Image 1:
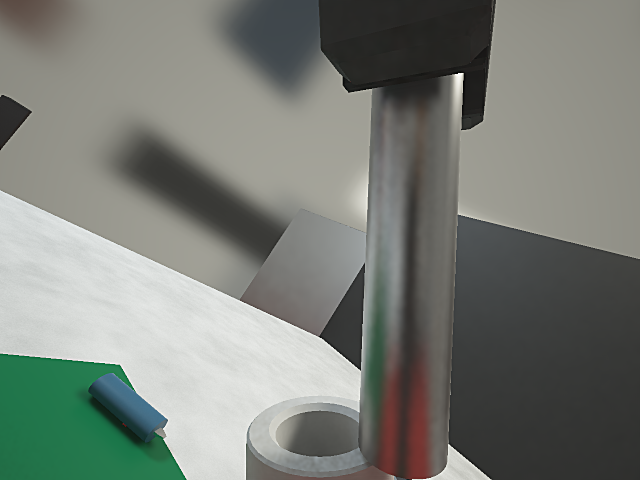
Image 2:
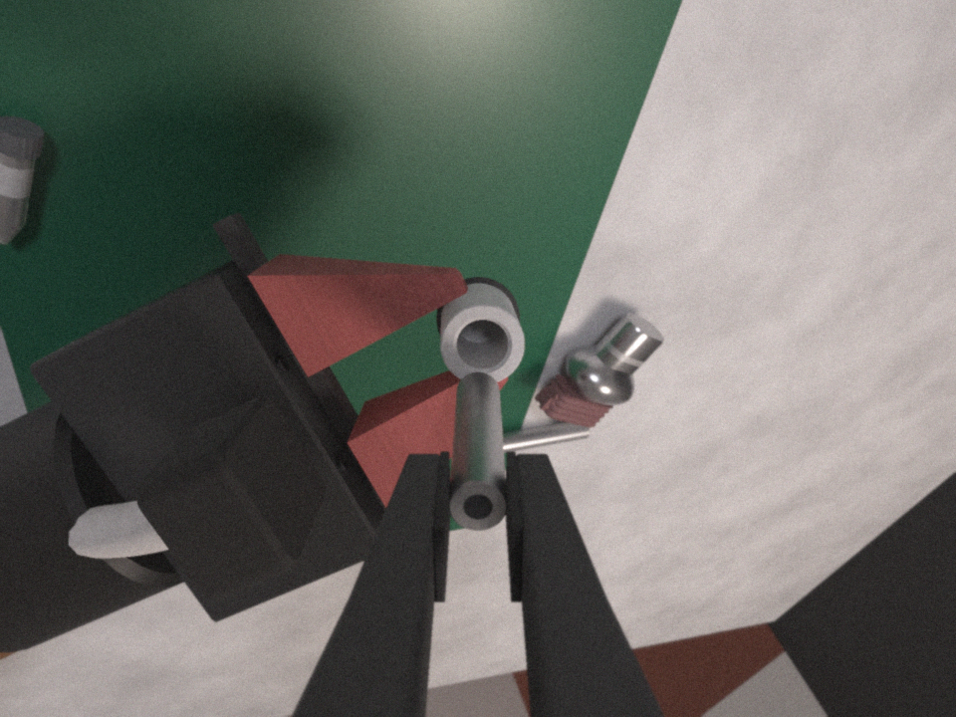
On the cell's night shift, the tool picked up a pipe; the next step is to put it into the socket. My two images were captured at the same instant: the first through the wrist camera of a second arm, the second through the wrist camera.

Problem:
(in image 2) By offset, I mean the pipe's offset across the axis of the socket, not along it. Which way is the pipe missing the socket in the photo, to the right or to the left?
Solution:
It's missing it to the left.
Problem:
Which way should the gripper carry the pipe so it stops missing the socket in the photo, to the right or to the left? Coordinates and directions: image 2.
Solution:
It should carry it to the right.
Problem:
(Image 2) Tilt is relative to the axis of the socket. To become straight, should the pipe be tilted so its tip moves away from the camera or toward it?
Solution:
It should be tilted so its tip moves away from the camera.
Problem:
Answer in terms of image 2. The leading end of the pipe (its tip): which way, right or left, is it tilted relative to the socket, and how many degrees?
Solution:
Right, 2.9°
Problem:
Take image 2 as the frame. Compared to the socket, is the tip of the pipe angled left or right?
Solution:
Right.
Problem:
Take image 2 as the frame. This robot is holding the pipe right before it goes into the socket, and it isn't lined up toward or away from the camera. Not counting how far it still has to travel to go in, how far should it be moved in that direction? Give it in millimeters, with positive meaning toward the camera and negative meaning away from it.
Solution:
+12.5 mm
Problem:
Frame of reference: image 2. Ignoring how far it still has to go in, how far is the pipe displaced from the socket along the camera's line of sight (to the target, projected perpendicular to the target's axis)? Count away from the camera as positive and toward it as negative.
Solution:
+12.5 mm
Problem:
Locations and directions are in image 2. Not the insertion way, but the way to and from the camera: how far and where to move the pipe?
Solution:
12.5 mm closer to the camera
